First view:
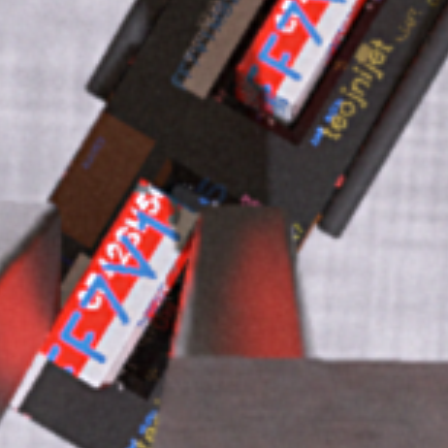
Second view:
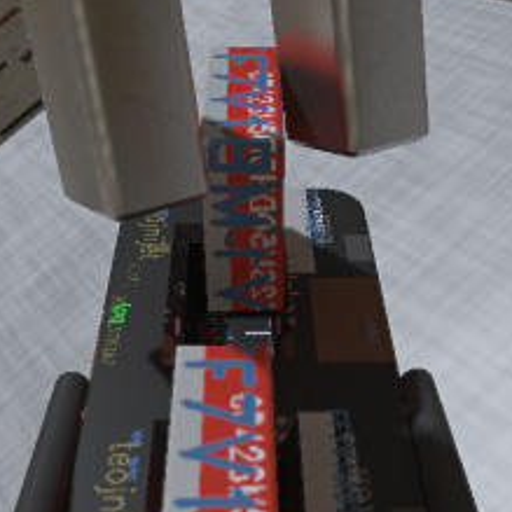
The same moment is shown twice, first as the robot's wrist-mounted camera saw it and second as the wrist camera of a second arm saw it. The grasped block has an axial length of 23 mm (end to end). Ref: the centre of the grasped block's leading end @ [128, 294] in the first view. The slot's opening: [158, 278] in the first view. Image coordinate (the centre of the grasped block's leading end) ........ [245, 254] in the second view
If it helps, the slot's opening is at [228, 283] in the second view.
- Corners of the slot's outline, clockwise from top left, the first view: [173, 175], [241, 215], [142, 382], [73, 340]
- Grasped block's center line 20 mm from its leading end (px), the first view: [120, 284]
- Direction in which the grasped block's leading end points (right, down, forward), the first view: [-0.02, 0.09, 1.00]
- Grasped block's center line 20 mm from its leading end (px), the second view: [242, 109]
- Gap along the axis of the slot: 1.8 mm
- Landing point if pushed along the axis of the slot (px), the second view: [245, 266]
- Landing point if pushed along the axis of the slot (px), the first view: [129, 294]

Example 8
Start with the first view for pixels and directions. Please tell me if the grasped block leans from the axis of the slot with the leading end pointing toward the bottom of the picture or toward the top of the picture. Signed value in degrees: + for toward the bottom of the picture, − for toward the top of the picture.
2

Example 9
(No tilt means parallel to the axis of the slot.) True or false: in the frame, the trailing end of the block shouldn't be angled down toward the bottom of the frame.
False

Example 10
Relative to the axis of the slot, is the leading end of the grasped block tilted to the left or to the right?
Left

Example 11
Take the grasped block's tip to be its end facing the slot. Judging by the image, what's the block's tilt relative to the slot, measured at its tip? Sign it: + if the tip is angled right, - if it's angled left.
-2°

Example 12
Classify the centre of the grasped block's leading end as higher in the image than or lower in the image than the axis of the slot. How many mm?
Lower, 2.3 mm

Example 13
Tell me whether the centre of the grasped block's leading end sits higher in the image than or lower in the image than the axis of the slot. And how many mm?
Lower, 2.3 mm

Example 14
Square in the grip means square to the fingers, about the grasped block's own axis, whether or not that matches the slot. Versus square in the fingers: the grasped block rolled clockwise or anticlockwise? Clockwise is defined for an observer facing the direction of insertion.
Clockwise
